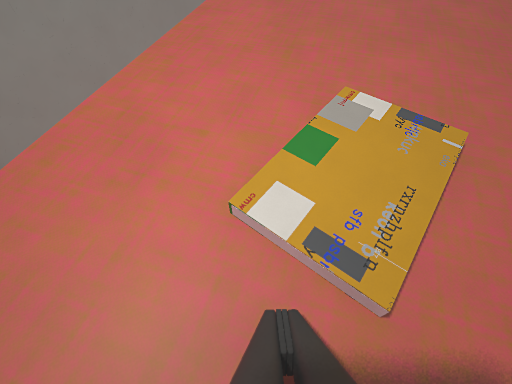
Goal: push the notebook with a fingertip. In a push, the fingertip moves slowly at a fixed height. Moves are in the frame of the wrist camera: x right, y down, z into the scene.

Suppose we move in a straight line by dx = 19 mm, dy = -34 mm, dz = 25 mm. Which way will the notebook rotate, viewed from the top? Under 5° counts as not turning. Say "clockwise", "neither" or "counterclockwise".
neither
